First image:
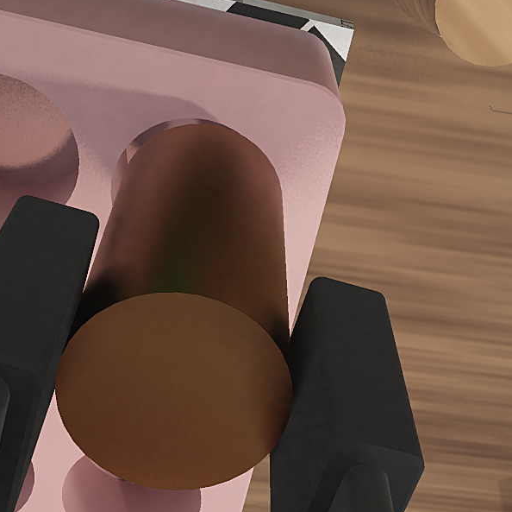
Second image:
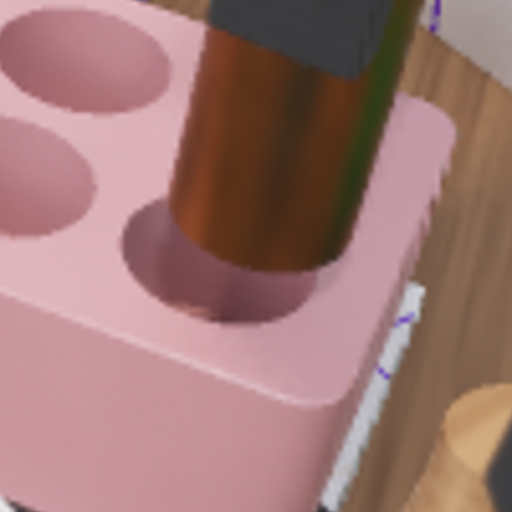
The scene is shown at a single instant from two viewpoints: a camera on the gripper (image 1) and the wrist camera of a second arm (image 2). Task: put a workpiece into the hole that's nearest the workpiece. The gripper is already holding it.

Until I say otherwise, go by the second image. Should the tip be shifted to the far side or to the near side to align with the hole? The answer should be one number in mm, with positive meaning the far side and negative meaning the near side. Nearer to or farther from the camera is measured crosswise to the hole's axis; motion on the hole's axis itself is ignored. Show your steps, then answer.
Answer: The second image: tip at (260, 210), hole at (219, 256)
The first image: tip at (201, 201), hole at (193, 197)
Let g be the gap along the axis, d the offset away from the second image's camera, and s the offset to the right in the second image
s ≈ 3.4 mm
In the second image it looks 6.6 mm out along the axis: 0.78 g + 0.63 d - 0.01 s = 6.6
In the first image it looks 1.3 mm across the axis (right is positive): -0.99 d - 0.11 s = 1.3
Solving: g = 9.9 mm, d = -1.7 mm
Final answer: 1.7
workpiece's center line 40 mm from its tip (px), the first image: (181, 349)
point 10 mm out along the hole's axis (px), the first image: (189, 224)
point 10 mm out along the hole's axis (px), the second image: (235, 193)
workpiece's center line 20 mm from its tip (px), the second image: (297, 75)
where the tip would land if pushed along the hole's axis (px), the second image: (244, 272)
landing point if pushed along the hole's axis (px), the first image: (205, 176)
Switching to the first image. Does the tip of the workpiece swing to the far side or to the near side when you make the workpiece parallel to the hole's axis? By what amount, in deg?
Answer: 0 deg
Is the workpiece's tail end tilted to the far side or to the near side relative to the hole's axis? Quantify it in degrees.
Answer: 0 deg
